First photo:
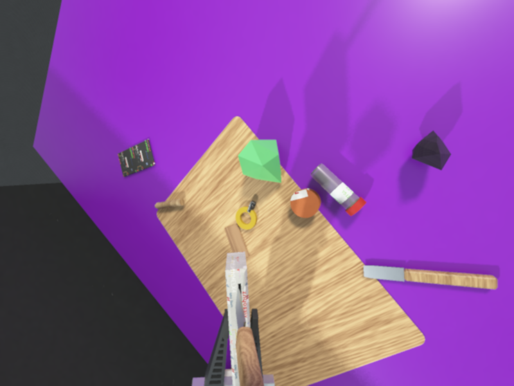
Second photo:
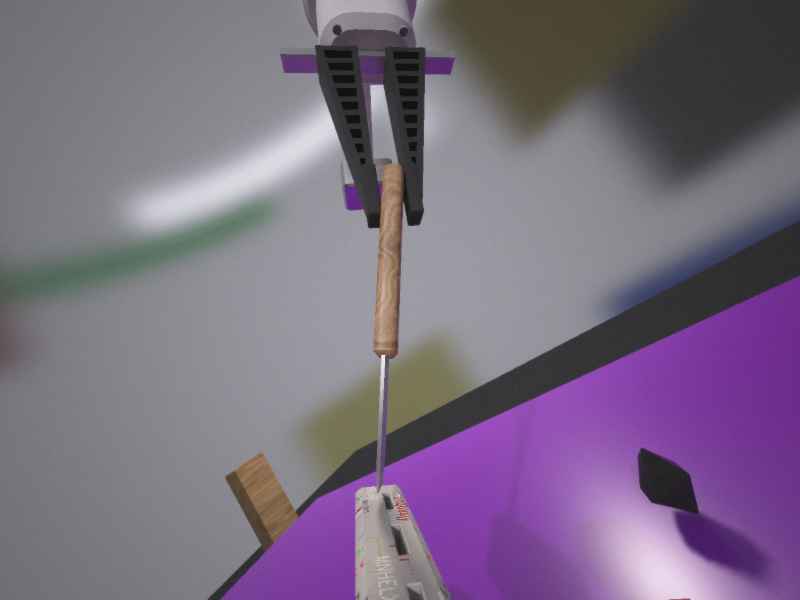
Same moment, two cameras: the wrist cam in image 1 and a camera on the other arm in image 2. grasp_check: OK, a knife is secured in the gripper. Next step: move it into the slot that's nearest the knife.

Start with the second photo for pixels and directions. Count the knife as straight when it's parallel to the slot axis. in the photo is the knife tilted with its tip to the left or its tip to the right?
left

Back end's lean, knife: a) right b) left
a

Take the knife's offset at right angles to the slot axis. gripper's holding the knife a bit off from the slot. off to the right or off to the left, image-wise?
to the left
